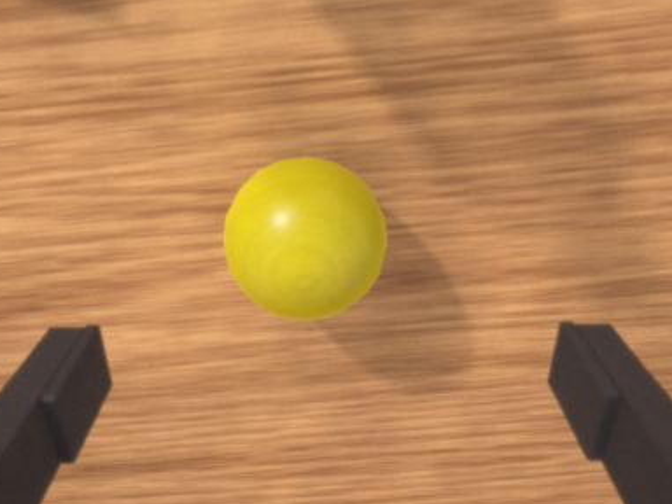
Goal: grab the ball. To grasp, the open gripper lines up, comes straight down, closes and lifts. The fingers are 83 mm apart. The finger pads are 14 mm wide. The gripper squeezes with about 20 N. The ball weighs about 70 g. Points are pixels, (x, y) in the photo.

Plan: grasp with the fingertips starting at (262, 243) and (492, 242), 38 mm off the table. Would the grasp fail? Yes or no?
Yes
